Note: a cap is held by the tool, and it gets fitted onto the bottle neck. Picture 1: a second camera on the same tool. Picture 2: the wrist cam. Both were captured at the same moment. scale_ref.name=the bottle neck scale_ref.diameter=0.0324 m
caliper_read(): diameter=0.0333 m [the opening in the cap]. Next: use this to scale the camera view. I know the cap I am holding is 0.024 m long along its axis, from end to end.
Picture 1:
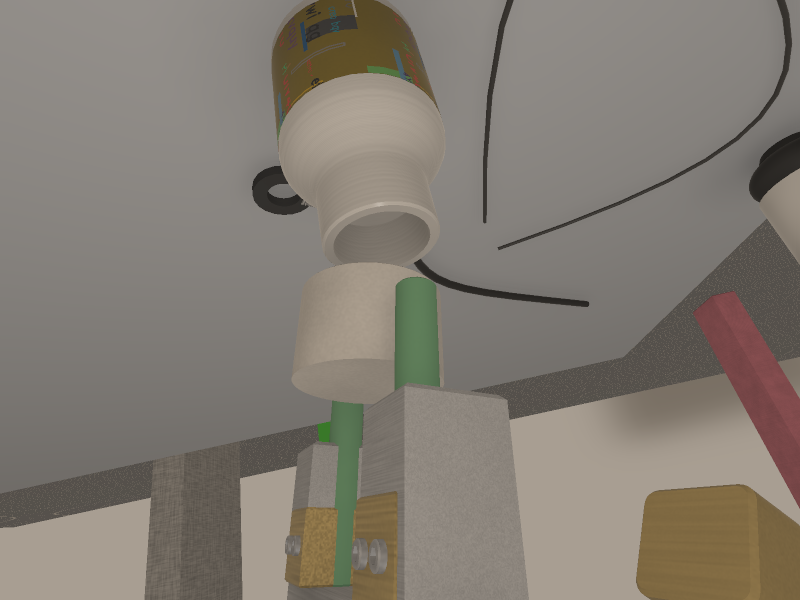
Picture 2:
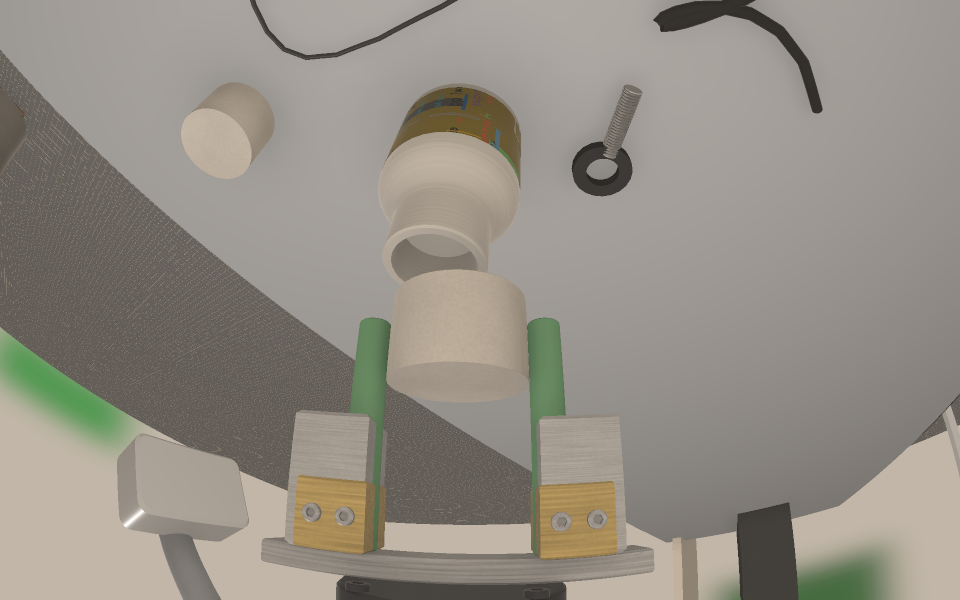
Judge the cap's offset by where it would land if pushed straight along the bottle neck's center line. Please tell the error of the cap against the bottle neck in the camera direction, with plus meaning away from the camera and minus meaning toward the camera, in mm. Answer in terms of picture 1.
+7 mm

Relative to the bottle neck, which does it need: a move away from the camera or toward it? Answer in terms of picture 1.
toward

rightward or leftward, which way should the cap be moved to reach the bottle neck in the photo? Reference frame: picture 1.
rightward

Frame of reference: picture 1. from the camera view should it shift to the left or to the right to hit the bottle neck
to the right

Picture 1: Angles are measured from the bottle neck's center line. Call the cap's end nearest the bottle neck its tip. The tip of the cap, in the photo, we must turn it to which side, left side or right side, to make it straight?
left

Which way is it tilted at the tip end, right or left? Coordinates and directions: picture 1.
right

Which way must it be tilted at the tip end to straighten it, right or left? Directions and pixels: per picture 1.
left
